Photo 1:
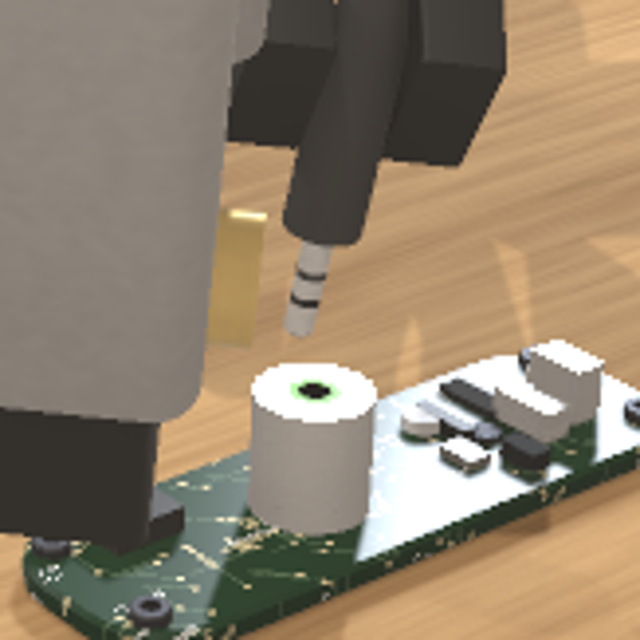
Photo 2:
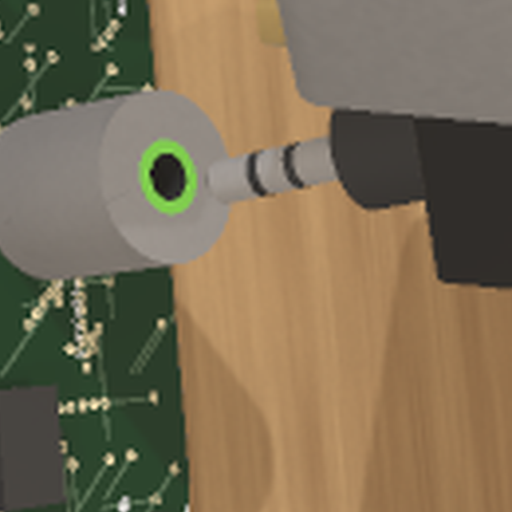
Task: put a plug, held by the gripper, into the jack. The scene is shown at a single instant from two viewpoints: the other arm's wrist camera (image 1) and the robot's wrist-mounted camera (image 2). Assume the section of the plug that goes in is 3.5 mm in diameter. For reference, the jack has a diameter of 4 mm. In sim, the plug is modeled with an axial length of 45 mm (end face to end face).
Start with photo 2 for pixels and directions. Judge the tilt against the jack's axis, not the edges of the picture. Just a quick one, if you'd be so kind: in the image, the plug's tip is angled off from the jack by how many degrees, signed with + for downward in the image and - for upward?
+3°
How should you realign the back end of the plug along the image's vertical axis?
Tilt it down
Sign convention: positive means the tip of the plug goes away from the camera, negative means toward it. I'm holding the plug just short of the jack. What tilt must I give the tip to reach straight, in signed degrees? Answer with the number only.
10
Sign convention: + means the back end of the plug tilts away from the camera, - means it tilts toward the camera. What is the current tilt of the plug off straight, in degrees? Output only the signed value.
+10
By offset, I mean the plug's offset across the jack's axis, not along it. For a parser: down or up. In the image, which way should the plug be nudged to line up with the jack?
up
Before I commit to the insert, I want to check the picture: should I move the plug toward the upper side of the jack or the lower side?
Move it toward the upper side in the picture.
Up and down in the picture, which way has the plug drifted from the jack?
Down
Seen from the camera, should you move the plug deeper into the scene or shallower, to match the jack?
Deeper
